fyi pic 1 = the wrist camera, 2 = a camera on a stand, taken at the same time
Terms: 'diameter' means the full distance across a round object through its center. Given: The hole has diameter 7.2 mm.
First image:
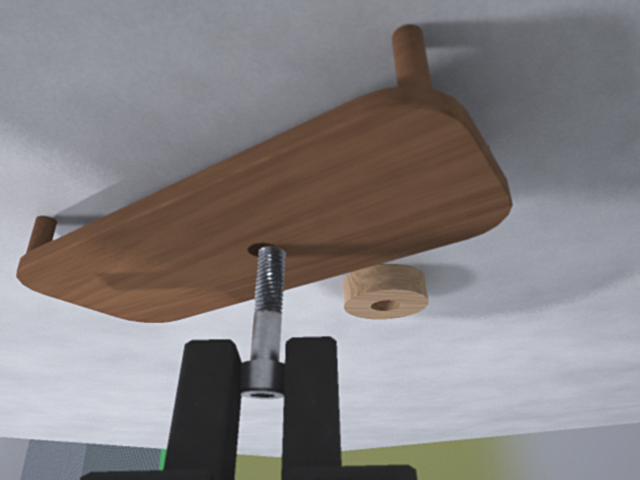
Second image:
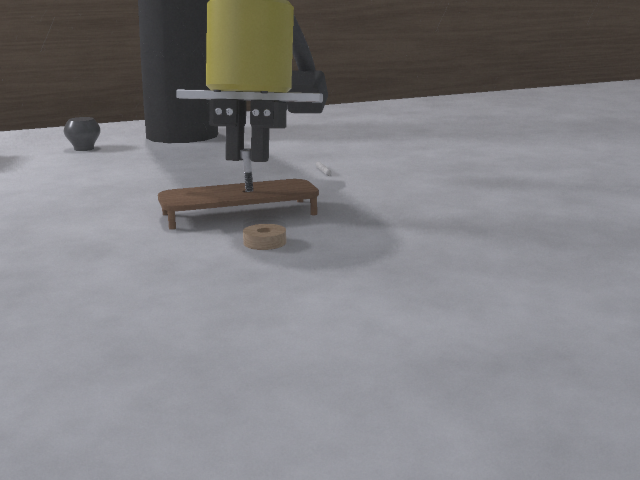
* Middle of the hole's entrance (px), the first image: x=264, y=250
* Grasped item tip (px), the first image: x=272, y=251
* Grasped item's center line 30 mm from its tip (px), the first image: x=262, y=393
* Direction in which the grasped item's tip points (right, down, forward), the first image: [0.02, -0.88, 0.47]
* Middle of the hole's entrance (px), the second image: x=247, y=191
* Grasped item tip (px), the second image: x=249, y=191
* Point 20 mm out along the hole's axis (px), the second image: x=246, y=164
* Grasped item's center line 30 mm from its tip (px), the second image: x=246, y=150
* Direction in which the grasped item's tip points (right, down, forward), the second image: [0.05, 0.95, 0.31]
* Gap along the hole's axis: 0 mm
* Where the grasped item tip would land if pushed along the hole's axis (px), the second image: x=249, y=191
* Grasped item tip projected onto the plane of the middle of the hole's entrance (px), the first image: x=272, y=250
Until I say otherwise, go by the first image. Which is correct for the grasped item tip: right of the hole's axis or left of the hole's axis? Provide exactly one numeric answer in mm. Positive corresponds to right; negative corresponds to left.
+2
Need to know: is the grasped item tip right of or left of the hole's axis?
Right
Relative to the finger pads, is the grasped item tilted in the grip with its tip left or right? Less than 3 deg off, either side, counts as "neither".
neither
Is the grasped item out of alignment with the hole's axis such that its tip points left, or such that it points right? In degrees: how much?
Right, 2 deg
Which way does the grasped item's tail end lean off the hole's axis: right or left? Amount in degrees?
Left, 2 deg
